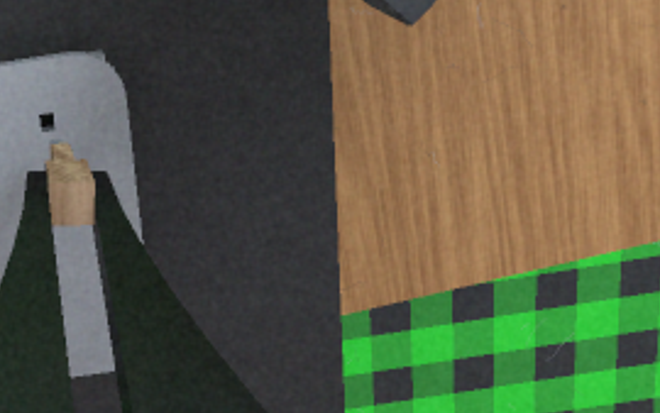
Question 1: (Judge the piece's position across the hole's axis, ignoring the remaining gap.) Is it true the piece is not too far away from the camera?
No
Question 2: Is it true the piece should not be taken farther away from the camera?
Yes
